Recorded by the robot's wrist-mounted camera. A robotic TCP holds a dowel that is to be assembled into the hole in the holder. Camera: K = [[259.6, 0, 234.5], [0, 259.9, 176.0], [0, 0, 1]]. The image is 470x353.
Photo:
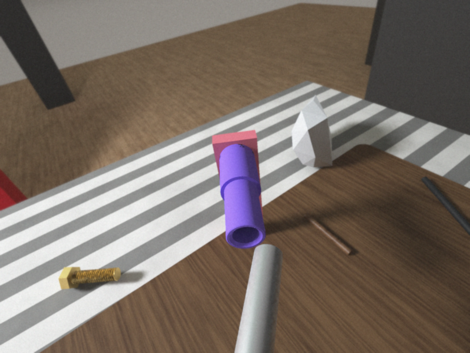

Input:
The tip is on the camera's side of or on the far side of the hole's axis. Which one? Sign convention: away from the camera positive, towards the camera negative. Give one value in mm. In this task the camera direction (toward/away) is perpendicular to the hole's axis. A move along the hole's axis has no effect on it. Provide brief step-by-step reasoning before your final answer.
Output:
Tip at (268, 252), hole at (246, 237)
Gap along the axis ≈ 9.8 mm
Pushed straight in, it lands at (265, 233)
Its miss has a component of 1.4 px towards the camera
Scale that way ≈ 1.32 px/mm
Offset = 1.4 / 1.32 = 1.1 mm
So: -1.1

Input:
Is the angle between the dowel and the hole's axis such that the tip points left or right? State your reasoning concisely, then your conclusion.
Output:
Tip at (268, 252)
30 mm back along its center line: (258, 325)
If it were straight, that would be at (282, 329)
The difference has a component of 24.1 px left
At about 2.95 px/mm, that's 24.1 / 2.95 = 8.2 mm
Its back end leans asin(8.2 / 30) = 16° that way, so its tip points right
So: Right

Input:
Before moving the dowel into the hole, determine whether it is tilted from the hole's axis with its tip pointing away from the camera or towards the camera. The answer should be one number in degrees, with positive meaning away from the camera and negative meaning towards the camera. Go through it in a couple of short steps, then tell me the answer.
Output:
If it were straight, the dowel would be seen about 58° from end-on
It's seen about 54° from end-on
Its back end leans 58 - 54 = 4° towards the camera, so its tip points away from the camera
So: 4
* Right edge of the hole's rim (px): (259, 235)
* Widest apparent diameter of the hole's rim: 27 px
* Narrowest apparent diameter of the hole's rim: 16 px
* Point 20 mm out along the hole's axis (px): (250, 278)
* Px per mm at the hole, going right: 2.2
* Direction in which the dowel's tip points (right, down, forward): [0.22, -0.61, 0.76]
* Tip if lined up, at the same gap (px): (248, 256)
